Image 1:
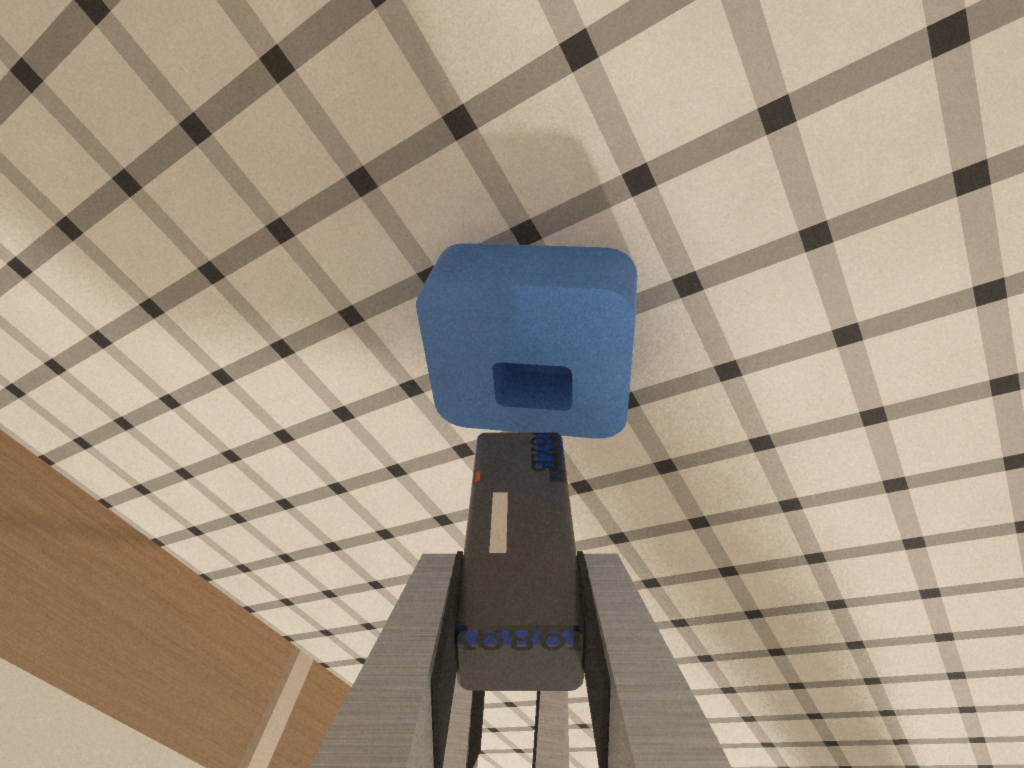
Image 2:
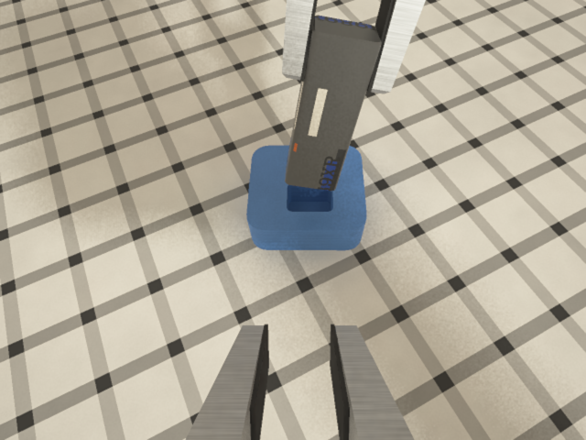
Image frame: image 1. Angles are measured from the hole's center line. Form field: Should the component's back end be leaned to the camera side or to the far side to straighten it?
The back end should be leaned 16° to the far side.
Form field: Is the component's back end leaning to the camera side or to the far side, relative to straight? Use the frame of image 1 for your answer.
The back end leans 16° to the camera side.
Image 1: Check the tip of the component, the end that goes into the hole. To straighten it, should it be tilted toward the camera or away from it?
Toward the camera
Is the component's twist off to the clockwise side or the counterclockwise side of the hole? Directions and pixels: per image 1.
clockwise
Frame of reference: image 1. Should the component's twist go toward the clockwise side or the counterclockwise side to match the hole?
counterclockwise
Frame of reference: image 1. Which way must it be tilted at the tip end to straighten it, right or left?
right
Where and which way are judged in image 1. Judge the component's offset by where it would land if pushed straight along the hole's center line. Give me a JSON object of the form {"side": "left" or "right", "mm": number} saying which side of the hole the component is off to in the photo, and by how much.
{"side": "right", "mm": 1.0}
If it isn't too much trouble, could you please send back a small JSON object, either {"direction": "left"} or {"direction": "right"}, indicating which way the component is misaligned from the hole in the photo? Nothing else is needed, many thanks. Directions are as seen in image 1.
{"direction": "right"}
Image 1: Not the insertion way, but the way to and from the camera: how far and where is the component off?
4.9 mm too far from the camera
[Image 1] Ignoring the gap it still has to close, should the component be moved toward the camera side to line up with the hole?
Yes
